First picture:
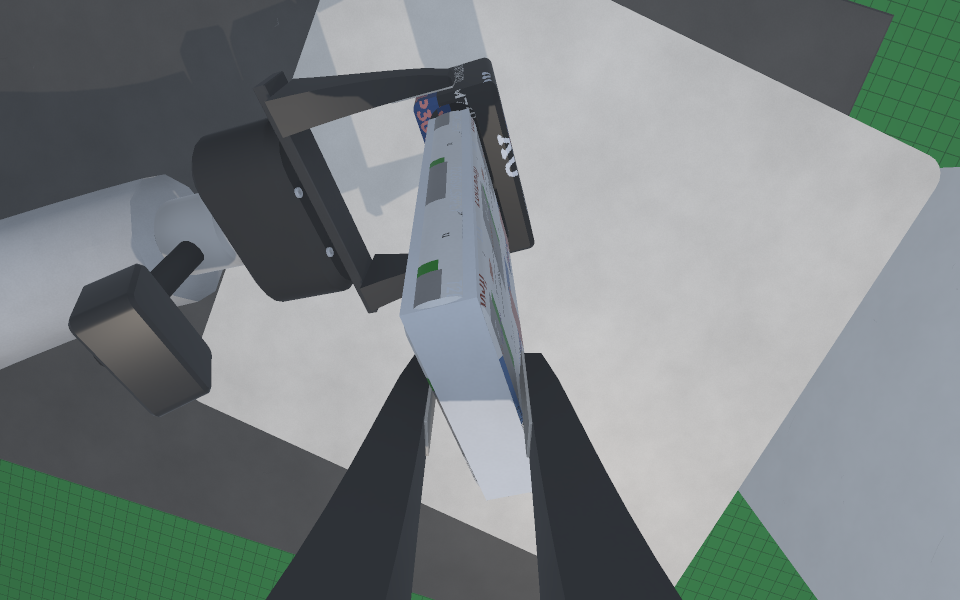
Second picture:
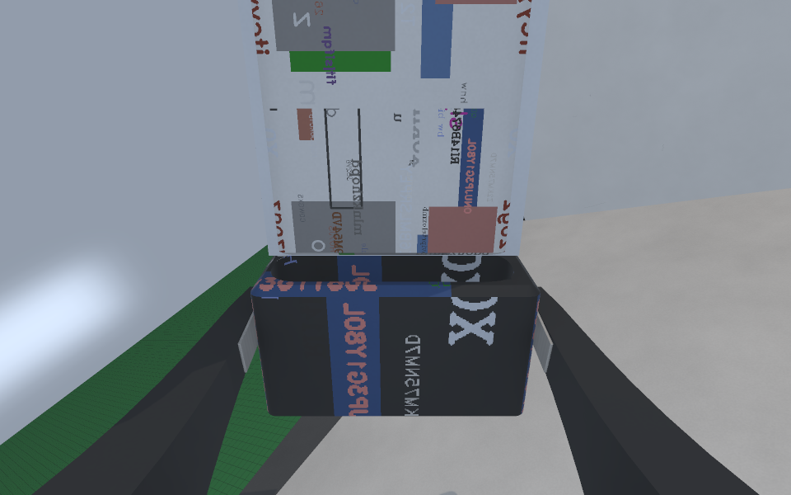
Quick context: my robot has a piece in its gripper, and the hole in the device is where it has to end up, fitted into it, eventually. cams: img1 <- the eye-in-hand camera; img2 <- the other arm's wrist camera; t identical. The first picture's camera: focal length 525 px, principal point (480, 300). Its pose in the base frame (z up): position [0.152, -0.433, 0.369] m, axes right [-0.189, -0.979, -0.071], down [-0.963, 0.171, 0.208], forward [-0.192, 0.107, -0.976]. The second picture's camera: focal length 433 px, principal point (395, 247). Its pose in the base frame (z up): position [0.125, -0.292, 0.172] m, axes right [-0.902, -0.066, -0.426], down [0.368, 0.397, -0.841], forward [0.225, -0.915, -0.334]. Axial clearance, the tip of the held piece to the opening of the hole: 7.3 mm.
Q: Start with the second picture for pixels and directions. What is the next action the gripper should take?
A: It's lined up and straight, so guide it straight in.
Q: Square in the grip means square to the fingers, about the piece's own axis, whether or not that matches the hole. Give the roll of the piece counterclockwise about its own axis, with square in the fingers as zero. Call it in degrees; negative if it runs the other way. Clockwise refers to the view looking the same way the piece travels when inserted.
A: +16
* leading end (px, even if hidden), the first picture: (472, 190)
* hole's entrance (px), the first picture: (471, 184)
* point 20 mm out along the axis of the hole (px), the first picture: (472, 203)
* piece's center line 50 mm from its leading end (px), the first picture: (474, 248)
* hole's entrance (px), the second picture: (392, 266)
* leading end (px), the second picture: (392, 244)
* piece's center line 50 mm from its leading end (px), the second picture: (391, 66)
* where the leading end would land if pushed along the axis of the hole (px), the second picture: (392, 266)
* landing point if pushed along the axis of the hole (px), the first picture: (471, 184)
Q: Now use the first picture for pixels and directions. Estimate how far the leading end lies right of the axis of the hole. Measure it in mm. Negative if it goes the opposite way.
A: 0.0
